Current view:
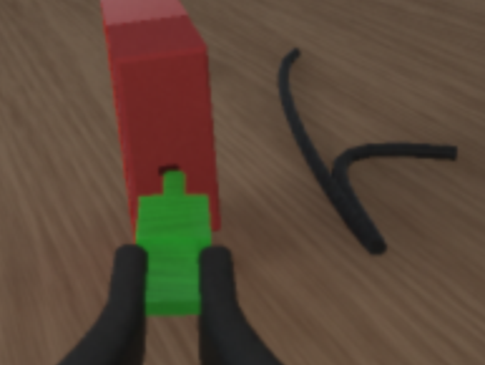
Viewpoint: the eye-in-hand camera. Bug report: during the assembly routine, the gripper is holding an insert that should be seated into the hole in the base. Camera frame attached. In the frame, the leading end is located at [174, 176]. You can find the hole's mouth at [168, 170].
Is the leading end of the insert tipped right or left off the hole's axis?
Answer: right
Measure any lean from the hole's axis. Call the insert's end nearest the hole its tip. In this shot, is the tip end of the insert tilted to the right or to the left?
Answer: It's tilted to the right.
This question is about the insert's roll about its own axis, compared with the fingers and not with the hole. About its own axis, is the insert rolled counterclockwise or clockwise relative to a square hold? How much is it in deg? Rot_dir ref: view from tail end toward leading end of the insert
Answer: Unclear from this view: somewhere between 6.0 degrees clockwise and 27.0 degrees counterclockwise. A closer look or another angle would help.
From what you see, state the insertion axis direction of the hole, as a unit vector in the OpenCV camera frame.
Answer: [-0.15, -0.41, 0.90]
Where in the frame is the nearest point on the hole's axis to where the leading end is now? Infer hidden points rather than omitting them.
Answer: [170, 174]
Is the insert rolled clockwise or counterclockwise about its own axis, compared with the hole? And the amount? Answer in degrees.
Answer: Can't tell exactly from this view: probably between 15.0 degrees clockwise and 17.0 degrees counterclockwise. A closer look or another angle would help.
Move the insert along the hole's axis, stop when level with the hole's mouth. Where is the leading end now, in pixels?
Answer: [173, 172]
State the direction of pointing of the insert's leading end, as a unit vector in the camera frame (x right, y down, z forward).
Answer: [-0.01, -0.38, 0.92]
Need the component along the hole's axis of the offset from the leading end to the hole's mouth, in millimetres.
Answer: 2.2
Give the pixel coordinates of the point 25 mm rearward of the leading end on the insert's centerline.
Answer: [173, 226]
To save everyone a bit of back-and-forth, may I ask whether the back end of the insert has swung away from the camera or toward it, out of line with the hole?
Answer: Toward
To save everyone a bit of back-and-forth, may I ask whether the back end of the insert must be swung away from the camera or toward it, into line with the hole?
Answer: Away
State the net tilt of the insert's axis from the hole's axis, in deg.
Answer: 8.5
